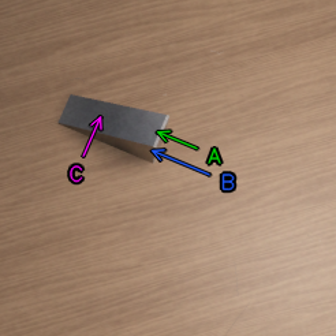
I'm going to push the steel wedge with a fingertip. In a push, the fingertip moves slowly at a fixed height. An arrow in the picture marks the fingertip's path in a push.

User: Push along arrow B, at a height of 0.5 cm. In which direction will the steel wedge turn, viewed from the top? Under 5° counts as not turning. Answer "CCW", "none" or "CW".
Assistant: none
